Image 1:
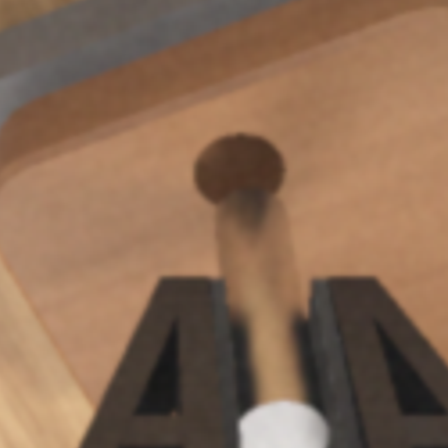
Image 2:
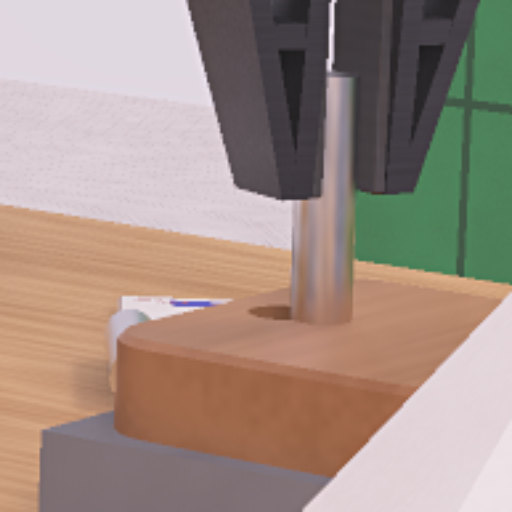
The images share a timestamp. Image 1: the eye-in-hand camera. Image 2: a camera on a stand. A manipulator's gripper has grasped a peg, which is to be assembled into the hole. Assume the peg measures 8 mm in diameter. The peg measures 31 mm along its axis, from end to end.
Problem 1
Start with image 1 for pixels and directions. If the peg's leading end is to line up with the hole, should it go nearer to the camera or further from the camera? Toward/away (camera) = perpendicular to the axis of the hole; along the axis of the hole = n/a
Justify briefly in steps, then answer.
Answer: Image 1: tip at (250, 218), hole at (239, 172)
Image 2: tip at (320, 318), hole at (285, 313)
Let g be the gap along the axis, d the offset away from image 1's camera, and s the offset to the right in image 1
s ≈ 0.6 mm
In image 1 it looks 5.0 mm out along the axis: 0.58 g + 0.81 d = 5.0
In image 2 it looks -0.5 mm out along the axis: 0.98 g - 0.14 d + 0.13 s = -0.5
Solving: g = 0.3 mm, d = 6.0 mm
Answer: Nearer

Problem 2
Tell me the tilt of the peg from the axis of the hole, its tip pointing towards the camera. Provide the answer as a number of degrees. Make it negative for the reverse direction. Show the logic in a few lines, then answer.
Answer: Tip at (250, 218)
30 mm back along its center line: (280, 426)
If it were straight, that would be at (279, 431)
The difference has a component of 5.2 px nearer to the camera
At about 8.46 px/mm, that's 5.2 / 8.46 = 0.6 mm
Its tail end leans asin(0.6 / 30) = 1° that way, so its tip points further from the camera
Answer: -1
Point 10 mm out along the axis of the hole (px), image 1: (246, 231)
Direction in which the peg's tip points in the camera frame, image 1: [0.00, -0.42, 0.91]
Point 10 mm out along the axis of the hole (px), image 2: (289, 235)
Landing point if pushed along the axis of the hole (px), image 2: (320, 320)
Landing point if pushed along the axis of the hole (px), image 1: (250, 216)

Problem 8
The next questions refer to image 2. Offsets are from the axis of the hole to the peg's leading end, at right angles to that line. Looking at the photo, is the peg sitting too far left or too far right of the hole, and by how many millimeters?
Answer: Too far right, 4.5 mm

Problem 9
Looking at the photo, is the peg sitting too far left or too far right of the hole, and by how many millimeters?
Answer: Too far right, 4.5 mm
